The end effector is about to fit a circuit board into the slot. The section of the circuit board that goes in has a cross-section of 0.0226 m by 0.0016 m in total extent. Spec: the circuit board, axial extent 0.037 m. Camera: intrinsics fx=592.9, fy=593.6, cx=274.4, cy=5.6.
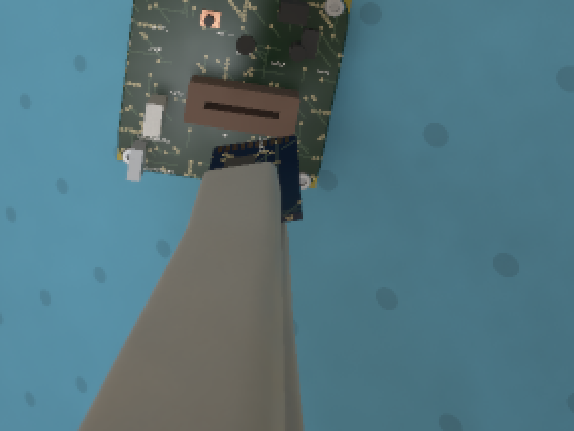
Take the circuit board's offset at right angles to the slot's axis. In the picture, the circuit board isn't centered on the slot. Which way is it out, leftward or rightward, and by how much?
Rightward, 5 mm

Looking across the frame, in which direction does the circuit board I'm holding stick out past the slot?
To the right.

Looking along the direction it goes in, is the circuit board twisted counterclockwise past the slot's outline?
Yes.
